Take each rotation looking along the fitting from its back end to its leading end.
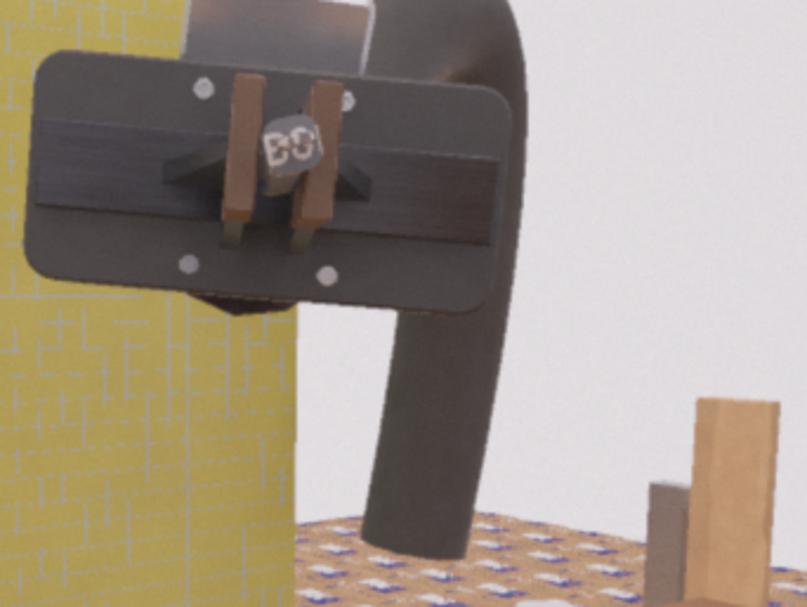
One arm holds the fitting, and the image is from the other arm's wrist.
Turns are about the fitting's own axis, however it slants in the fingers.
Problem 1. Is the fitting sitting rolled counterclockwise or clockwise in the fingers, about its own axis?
clockwise
